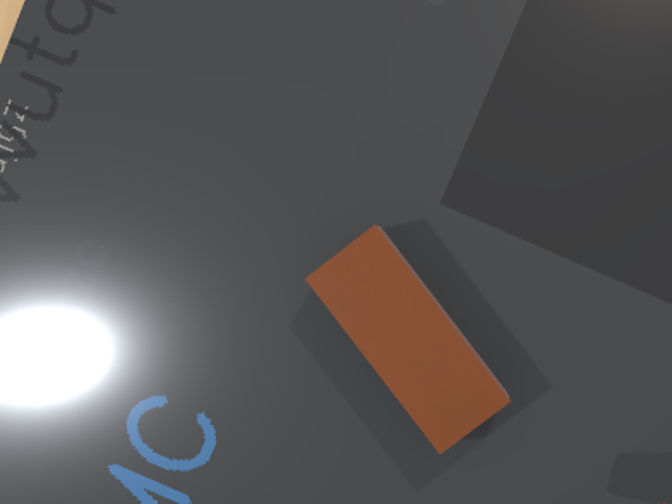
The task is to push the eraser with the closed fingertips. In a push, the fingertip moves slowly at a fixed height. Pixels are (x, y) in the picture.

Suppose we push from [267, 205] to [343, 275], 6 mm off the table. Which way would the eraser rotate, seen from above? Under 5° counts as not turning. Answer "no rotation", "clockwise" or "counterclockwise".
no rotation
